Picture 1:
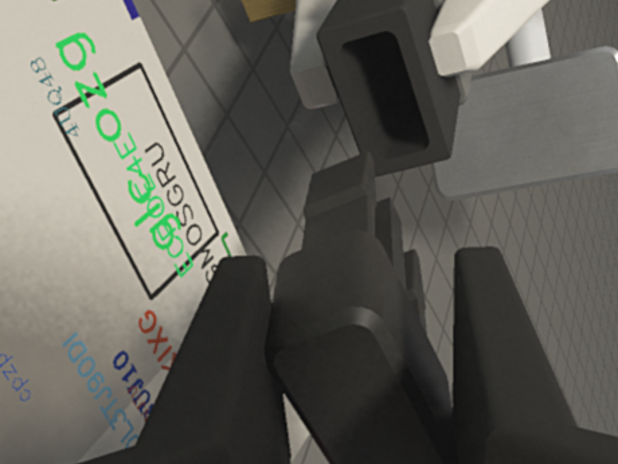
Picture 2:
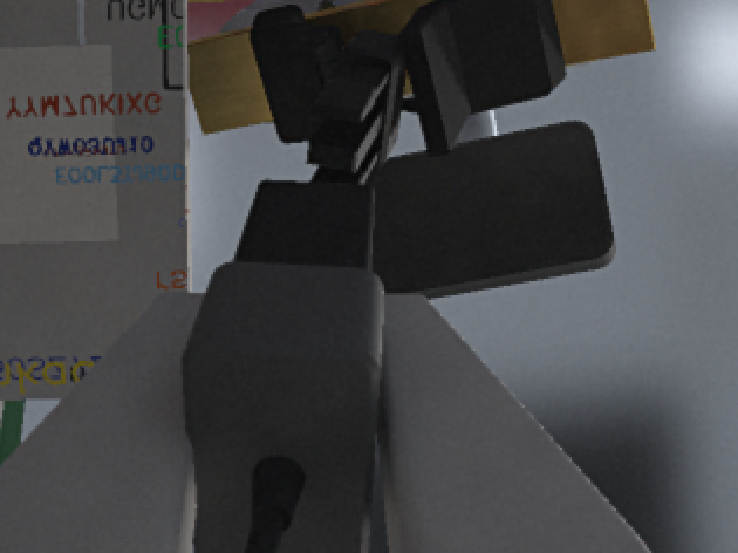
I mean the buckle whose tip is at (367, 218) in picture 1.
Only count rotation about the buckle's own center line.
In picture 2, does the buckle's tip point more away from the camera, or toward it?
toward
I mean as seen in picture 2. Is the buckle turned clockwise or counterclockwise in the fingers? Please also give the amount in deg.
clockwise, 21 degrees
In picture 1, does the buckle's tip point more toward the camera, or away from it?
away
